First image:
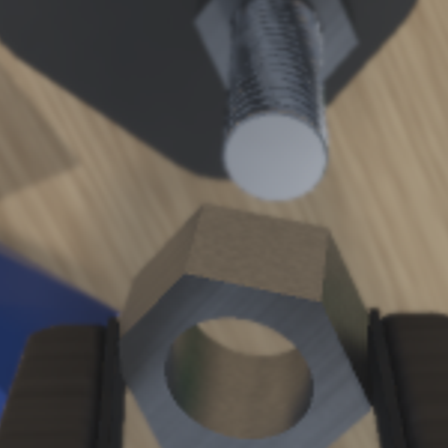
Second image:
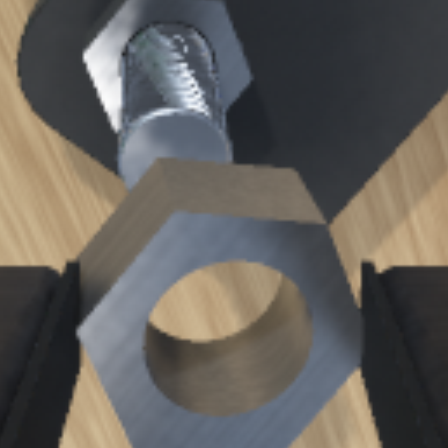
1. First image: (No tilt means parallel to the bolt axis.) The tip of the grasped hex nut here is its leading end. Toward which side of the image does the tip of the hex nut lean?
Right
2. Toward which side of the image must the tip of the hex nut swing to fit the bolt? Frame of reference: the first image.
Left
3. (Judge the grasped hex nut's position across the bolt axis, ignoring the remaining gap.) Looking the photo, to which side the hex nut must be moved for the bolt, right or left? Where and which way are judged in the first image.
Right
